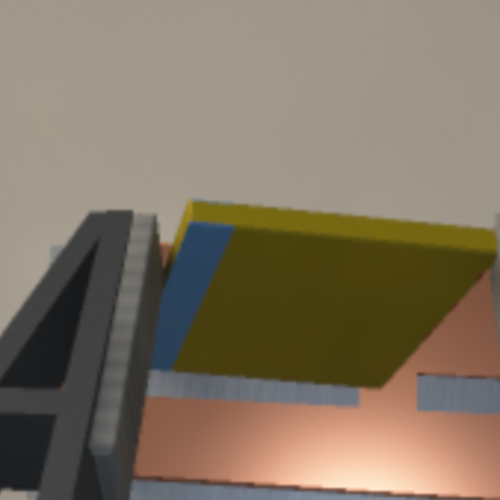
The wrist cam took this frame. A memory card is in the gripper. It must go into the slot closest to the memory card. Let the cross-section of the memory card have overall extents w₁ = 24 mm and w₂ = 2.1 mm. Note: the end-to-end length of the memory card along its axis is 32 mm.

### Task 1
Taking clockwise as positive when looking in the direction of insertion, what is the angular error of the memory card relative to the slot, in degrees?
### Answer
-2°

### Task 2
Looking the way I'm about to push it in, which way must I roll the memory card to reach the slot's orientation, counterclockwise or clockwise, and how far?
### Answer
Clockwise, 2°.

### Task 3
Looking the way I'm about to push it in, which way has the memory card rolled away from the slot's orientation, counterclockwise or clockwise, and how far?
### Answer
Counterclockwise, 2°.

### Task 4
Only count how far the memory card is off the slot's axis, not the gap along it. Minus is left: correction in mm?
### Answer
-3.3 mm

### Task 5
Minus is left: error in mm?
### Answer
3.3 mm

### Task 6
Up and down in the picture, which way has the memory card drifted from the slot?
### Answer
Down

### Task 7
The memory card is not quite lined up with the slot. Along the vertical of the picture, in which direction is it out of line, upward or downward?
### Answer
Downward

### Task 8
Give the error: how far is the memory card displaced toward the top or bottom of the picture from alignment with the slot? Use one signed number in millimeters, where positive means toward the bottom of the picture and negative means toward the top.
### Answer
+0.9 mm

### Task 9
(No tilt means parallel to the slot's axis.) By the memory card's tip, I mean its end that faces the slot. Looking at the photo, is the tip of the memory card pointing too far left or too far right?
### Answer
It's pointing too far left.

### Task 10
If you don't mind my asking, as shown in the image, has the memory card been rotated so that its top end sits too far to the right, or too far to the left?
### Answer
Its top end sits 17° too far to the right.

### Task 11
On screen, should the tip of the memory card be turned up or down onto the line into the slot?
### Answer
up
